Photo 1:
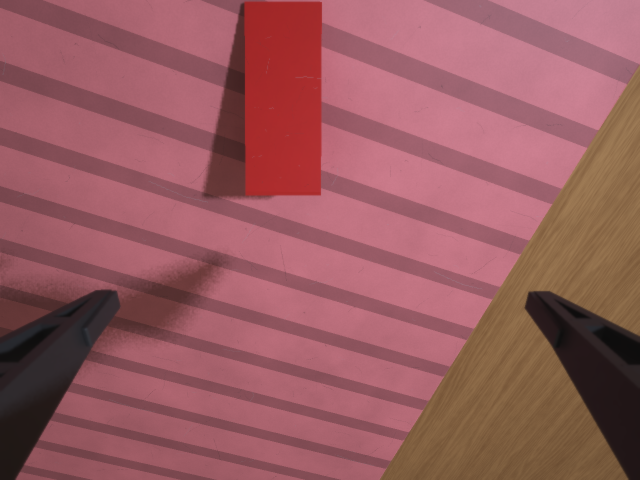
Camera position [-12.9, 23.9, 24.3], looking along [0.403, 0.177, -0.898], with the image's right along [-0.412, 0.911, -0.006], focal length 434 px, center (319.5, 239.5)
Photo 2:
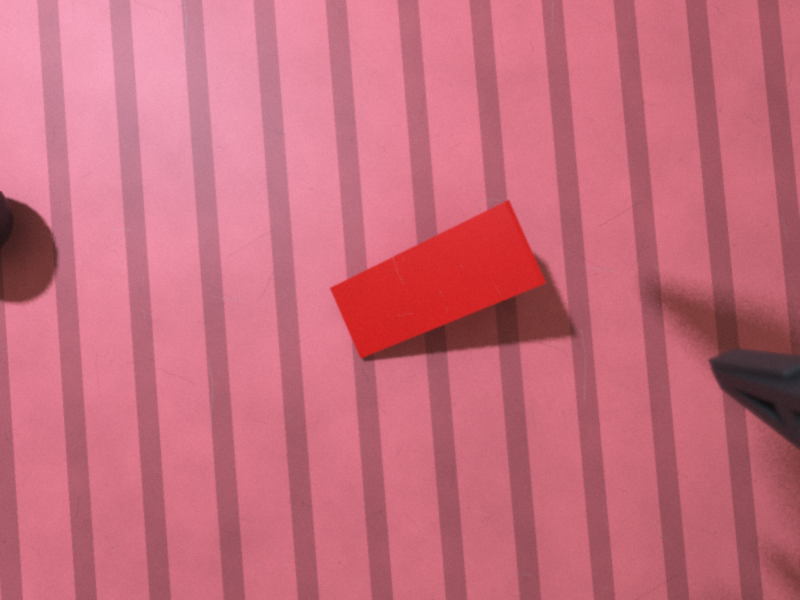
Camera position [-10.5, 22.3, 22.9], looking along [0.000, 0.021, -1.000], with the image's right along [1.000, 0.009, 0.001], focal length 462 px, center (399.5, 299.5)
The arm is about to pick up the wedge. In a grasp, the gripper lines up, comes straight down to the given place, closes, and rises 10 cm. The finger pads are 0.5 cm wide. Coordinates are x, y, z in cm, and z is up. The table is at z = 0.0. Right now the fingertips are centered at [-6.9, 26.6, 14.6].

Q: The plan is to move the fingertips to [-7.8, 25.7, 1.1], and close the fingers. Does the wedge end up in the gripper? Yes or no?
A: Yes
